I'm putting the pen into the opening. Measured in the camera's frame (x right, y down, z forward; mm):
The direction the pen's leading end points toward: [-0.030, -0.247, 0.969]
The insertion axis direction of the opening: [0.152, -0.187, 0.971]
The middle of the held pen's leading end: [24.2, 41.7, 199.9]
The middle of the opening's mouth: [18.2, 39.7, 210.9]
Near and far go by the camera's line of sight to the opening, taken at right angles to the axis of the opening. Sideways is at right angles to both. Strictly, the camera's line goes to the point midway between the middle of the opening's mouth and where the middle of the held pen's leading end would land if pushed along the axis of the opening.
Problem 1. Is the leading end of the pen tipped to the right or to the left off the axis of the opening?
left
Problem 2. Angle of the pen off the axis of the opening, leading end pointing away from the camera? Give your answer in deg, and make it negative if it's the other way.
-2
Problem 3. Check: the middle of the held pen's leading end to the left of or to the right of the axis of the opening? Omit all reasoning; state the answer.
right
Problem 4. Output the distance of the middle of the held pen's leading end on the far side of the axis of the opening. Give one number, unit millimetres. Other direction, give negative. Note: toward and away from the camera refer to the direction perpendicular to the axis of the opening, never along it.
-0.9
